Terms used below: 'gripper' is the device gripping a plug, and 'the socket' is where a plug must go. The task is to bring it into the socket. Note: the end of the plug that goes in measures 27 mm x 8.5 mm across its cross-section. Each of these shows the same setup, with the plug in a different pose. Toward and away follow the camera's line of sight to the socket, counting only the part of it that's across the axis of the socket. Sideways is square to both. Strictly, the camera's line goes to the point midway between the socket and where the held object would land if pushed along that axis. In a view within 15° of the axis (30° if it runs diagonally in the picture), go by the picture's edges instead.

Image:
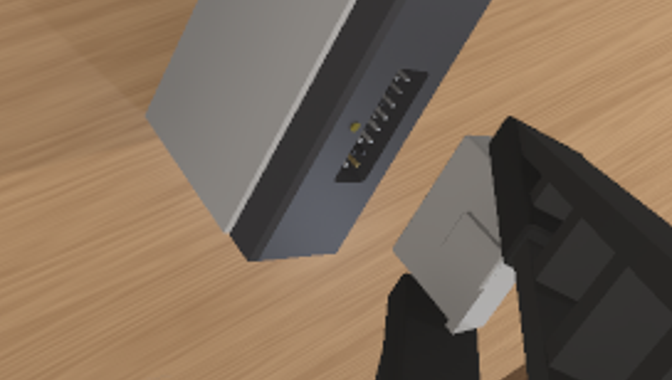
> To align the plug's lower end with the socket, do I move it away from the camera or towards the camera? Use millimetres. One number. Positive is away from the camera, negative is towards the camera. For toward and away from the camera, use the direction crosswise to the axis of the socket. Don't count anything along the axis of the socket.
0
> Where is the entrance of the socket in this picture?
(381, 128)
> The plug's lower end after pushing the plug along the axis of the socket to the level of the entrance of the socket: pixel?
(381, 128)
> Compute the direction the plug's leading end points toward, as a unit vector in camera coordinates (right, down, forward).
[-0.60, -0.61, 0.52]

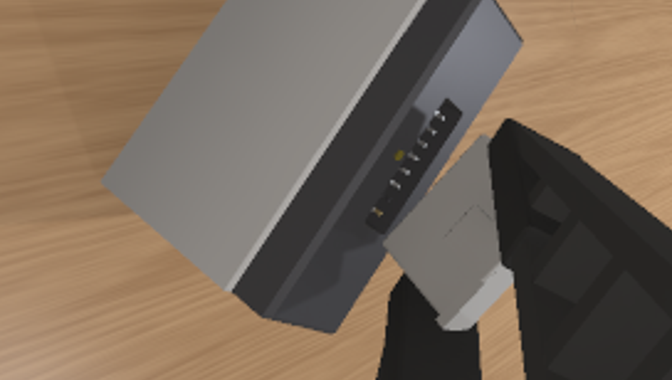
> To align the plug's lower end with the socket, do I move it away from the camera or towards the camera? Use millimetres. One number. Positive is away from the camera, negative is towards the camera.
-2
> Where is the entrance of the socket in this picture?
(414, 167)
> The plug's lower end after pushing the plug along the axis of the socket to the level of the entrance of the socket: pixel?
(415, 177)
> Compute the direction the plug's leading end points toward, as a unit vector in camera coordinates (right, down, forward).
[-0.60, -0.61, 0.52]

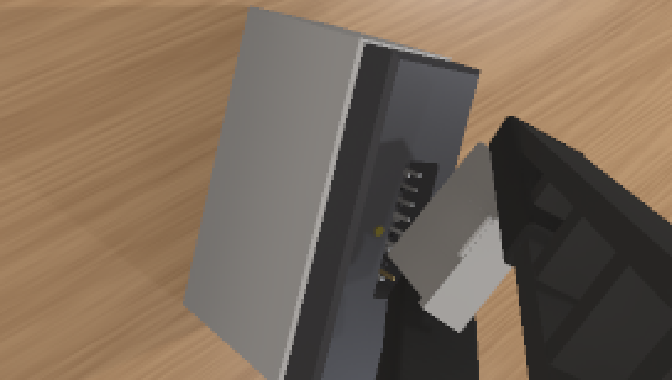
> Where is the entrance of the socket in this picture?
(406, 230)
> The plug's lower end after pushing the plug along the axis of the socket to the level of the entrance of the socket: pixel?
(422, 196)
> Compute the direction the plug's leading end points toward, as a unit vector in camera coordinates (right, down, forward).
[-0.40, -0.28, 0.87]
